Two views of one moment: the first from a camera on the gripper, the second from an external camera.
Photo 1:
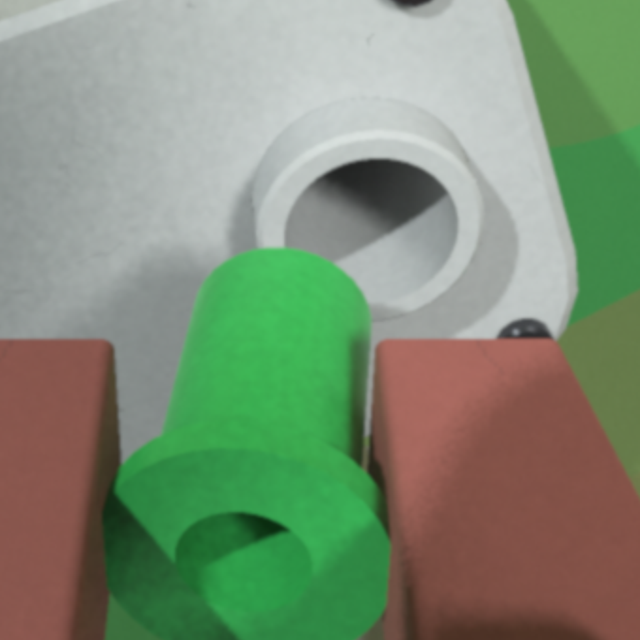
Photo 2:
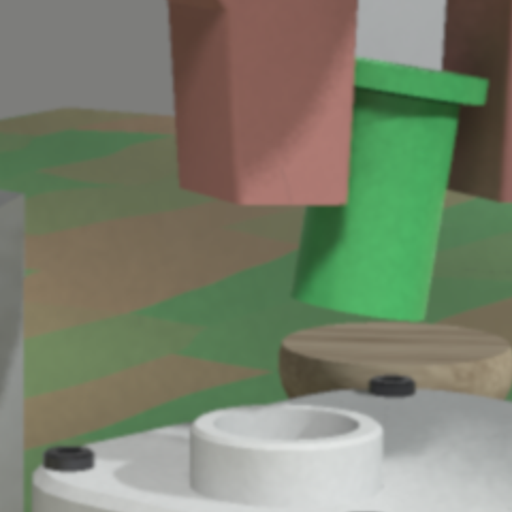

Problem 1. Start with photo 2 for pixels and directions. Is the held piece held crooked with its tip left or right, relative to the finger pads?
Left

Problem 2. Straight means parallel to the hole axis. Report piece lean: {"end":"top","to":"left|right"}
{"end":"top","to":"right"}

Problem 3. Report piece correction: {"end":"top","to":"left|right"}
{"end":"top","to":"left"}

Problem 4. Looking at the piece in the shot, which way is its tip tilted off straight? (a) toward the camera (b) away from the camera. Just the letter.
a

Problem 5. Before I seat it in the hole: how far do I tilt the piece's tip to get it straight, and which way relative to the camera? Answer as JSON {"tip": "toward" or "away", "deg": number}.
{"tip": "away", "deg": 5}

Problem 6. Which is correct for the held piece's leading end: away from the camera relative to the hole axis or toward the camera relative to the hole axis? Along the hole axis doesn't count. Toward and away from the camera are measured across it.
Away

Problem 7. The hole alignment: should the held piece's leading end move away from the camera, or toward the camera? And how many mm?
Toward, 3.7 mm

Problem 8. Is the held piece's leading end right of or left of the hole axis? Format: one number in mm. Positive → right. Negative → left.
5.6
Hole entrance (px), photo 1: (371,233)
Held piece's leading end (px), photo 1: (282,322)
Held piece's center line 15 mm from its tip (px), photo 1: (254,493)
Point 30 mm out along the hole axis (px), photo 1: (455,574)
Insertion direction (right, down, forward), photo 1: [-0.06, -0.52, 0.85]
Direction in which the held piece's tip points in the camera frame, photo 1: [0.12, -0.51, 0.85]
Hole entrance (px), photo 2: (286,423)
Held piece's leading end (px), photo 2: (357,307)
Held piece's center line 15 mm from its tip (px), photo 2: (387,124)
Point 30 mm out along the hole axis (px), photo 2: (289,50)
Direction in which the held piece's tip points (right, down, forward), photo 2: [-0.16, 0.99, 0.00]
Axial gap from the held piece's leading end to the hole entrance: 8.8 mm
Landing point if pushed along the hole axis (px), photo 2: (356,414)
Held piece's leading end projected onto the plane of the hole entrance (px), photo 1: (271,242)

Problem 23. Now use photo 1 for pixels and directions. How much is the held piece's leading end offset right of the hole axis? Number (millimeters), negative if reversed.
-6.7
